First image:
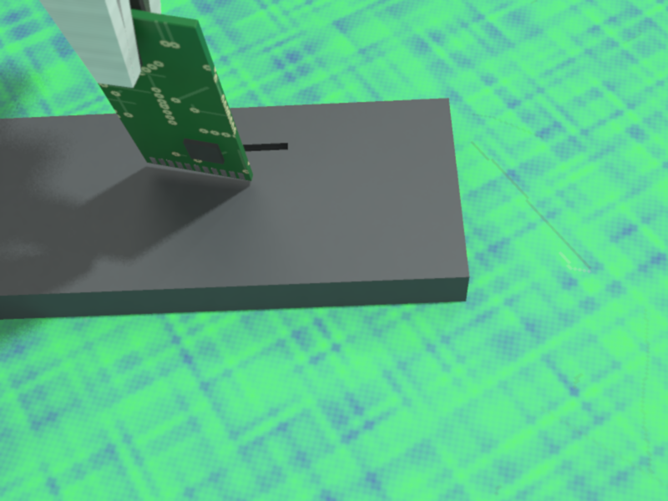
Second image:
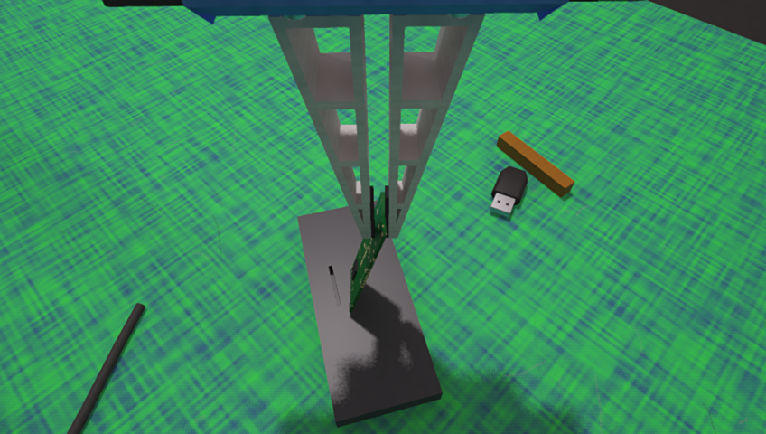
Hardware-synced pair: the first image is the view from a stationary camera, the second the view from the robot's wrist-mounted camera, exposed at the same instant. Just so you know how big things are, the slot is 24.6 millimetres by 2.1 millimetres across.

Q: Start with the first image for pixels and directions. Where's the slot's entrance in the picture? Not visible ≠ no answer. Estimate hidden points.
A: (234, 148)

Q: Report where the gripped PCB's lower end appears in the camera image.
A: (200, 168)

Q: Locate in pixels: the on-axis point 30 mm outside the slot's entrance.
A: (213, 52)

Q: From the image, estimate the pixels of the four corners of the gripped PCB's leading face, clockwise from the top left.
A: (149, 156), (253, 174), (251, 181), (147, 163)

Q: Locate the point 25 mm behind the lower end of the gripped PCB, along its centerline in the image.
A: (175, 119)

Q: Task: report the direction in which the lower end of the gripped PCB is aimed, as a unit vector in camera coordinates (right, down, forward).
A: [0.06, 0.30, 0.95]

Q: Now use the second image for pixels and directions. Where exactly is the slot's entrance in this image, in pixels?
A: (334, 285)

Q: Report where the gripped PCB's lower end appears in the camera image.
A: (351, 291)

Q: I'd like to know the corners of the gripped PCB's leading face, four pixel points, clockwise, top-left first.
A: (350, 271), (353, 271), (352, 312), (349, 312)

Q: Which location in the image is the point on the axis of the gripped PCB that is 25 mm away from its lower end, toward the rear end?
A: (362, 264)

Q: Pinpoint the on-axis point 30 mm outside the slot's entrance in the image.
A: (329, 254)

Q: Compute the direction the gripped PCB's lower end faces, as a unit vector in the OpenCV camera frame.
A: [-0.26, 0.63, 0.74]

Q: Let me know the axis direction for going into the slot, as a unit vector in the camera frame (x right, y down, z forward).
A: [0.00, 0.60, 0.80]

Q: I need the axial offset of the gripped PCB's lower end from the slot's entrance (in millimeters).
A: 2 mm

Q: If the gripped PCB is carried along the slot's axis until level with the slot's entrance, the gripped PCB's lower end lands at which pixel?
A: (351, 293)

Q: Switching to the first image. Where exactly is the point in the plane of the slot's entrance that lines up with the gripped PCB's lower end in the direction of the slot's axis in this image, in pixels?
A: (201, 175)

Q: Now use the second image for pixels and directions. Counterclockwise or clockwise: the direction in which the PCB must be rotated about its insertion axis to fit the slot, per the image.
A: counterclockwise

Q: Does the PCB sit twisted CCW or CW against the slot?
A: It sits twisted 13.7° CW.

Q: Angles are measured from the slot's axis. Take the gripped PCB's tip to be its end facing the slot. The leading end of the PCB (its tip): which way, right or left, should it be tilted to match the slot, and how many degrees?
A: Right, 15.7°

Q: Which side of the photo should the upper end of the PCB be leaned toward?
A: The left.

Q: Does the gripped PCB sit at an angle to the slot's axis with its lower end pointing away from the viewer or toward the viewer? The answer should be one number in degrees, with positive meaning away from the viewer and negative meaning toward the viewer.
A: -0.4

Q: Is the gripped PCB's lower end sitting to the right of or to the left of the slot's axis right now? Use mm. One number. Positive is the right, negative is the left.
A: 8

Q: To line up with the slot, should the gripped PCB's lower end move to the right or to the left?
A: Left

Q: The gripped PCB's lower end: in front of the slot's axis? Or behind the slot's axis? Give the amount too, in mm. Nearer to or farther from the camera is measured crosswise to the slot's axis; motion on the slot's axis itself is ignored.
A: In front, 6 mm

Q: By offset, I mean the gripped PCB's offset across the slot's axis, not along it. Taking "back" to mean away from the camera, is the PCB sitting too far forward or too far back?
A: too far forward
